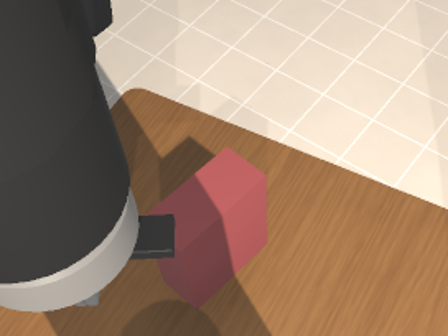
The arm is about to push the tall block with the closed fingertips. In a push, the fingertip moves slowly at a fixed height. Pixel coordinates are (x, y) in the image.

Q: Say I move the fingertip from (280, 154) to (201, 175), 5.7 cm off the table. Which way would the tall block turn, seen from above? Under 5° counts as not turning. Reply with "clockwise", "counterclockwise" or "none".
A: counterclockwise
